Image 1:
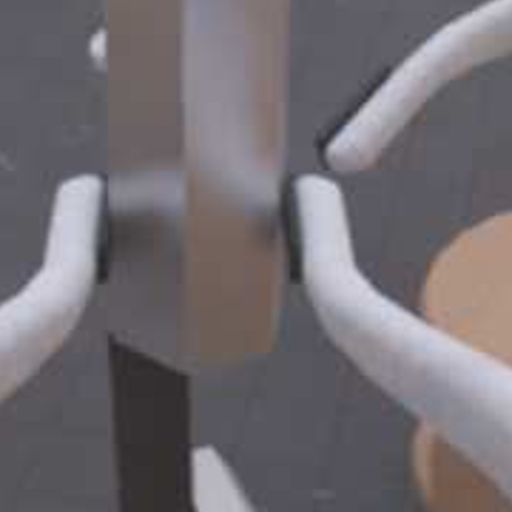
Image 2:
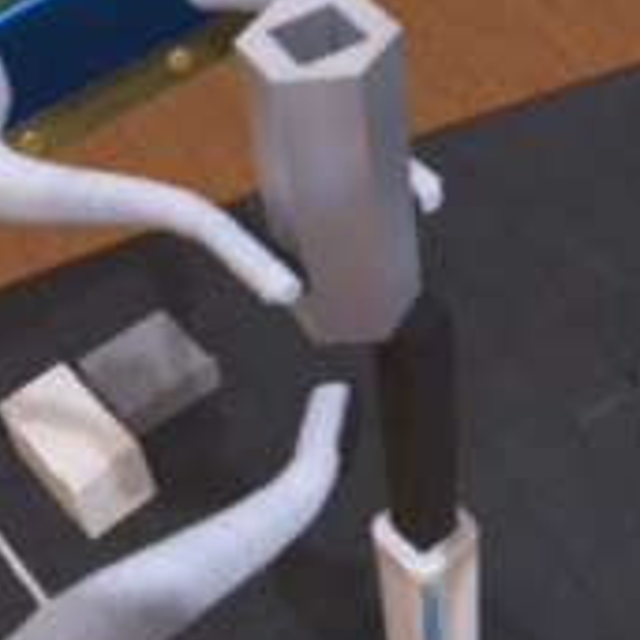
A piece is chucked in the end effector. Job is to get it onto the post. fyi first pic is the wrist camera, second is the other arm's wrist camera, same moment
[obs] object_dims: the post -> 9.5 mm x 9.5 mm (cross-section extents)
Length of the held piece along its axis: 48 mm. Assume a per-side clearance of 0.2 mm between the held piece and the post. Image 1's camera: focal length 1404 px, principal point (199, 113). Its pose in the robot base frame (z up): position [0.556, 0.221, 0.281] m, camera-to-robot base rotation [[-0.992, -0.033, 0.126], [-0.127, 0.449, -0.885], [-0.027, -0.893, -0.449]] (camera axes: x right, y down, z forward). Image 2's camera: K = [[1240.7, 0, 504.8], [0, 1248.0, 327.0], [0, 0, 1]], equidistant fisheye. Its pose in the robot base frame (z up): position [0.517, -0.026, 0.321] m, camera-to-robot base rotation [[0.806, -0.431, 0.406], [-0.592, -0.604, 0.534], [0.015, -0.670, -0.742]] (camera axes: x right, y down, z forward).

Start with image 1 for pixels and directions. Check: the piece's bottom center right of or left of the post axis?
right

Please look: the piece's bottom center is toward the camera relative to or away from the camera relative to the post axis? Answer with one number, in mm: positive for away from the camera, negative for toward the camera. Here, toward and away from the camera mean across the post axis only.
-6.4

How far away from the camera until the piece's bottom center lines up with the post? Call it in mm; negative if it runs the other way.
6.4

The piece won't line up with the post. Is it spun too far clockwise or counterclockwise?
It's spun 8° too far clockwise.

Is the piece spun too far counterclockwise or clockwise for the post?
Clockwise
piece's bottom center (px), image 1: (198, 321)
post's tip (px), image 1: (147, 308)
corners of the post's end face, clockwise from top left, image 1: (110, 287), (187, 285), (187, 331), (106, 332)
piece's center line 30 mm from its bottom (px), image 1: (198, 86)
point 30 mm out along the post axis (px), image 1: (136, 82)
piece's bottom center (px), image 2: (351, 297)
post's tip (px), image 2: (410, 309)
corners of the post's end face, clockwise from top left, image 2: (366, 308), (413, 277), (455, 311), (407, 343)
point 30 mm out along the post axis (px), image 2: (401, 155)
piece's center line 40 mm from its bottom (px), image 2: (323, 84)
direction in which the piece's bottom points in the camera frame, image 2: [0.00, 0.66, 0.75]
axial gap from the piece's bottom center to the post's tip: 2.3 mm
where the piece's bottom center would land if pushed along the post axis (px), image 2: (352, 308)
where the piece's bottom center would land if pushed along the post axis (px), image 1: (199, 338)
